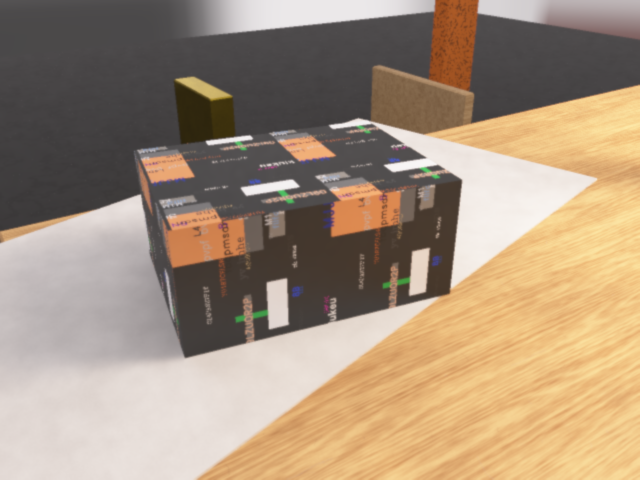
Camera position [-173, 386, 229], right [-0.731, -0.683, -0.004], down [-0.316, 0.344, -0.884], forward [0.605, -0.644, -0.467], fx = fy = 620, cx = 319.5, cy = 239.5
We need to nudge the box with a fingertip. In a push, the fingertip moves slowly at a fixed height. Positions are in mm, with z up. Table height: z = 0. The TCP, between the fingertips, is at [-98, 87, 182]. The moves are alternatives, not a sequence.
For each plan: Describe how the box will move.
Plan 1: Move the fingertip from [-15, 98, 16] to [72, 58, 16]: It slides, and turns counterclockwise by about 30° (seen from above).
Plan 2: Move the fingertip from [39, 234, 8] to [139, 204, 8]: It slides, and turns clockwise by about 30° (seen from above).
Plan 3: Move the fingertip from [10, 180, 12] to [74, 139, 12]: It slides along with almost no turn.
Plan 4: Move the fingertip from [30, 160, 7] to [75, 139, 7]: It slides along with almost no turn.
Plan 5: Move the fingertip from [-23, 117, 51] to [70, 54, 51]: It slides, and turns counterclockwise by about 30° (seen from above).
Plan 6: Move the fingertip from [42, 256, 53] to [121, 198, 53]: It slides, and turns clockwise by about 20° (seen from above).
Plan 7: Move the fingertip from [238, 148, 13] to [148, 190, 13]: It slides, and turns counterclockwise by about 30° (seen from above).
